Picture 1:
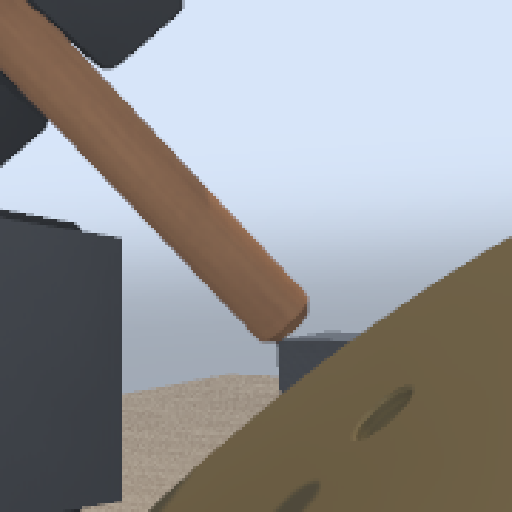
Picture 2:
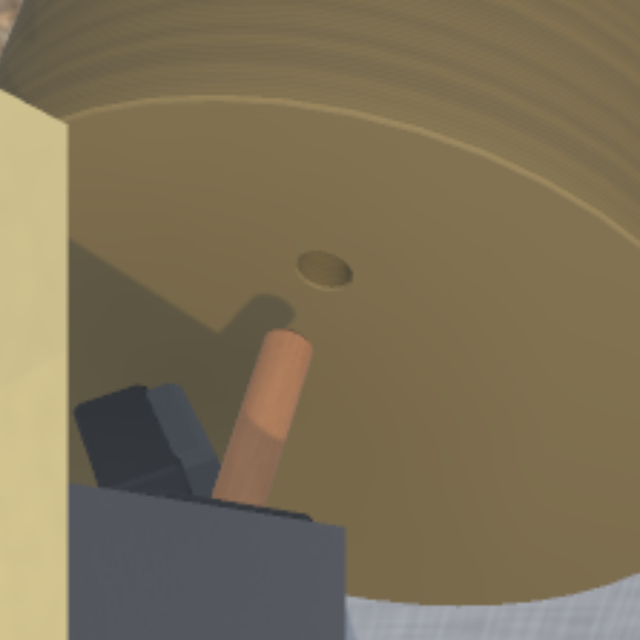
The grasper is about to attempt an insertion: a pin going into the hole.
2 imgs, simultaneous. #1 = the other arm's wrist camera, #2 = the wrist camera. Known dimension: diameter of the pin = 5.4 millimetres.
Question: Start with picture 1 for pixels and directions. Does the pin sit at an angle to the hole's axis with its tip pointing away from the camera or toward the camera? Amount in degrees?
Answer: Toward, 1.5°

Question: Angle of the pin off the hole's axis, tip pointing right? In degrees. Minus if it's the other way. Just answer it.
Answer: 2.2

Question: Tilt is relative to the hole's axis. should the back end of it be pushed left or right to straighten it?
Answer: right

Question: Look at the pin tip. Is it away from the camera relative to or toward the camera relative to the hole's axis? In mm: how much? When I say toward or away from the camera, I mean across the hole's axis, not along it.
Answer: Away, 1.3 mm

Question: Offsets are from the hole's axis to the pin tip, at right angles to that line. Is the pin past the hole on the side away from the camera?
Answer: Yes
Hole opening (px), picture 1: [382, 412]
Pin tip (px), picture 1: [291, 326]
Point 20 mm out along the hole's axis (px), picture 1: [223, 230]
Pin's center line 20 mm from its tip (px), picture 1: [121, 146]
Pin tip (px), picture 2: [290, 339]
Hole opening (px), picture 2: [323, 271]
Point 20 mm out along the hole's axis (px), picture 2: [285, 419]
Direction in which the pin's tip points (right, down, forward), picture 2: [0.20, -0.88, 0.44]
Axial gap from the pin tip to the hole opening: 10.1 mm
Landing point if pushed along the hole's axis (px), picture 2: [310, 266]
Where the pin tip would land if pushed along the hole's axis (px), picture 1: [370, 417]

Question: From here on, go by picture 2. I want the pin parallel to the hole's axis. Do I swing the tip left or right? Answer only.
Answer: Left

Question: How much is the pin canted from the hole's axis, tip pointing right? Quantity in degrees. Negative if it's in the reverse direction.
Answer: 2.6

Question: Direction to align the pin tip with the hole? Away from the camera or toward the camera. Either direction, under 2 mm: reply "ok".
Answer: ok

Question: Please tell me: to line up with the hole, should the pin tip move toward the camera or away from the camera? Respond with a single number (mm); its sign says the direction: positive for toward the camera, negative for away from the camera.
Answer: -0.2
